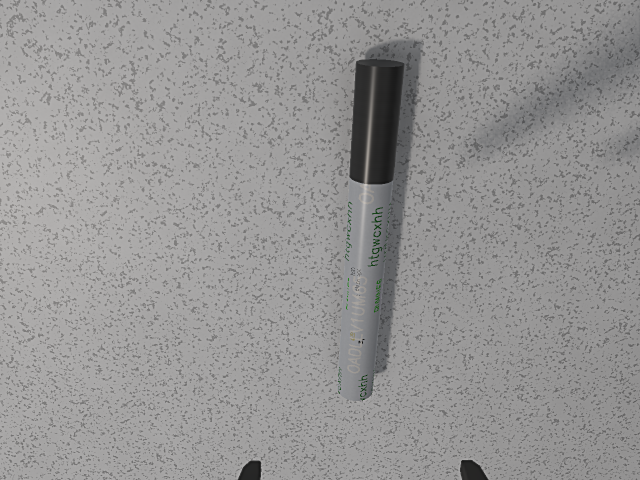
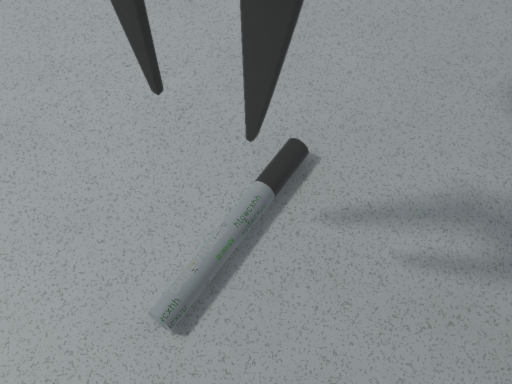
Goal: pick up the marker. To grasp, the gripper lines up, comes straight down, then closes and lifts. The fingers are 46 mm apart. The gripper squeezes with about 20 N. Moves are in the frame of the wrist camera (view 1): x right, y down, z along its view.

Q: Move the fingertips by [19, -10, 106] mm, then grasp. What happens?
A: It's held firmly, and lifts cleanly.

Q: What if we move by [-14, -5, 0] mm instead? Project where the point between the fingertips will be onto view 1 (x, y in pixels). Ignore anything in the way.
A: [300, 443]

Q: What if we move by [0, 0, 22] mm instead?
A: [354, 432]

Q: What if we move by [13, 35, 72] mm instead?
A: [380, 479]

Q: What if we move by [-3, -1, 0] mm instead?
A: [346, 462]

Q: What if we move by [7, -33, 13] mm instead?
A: [382, 316]
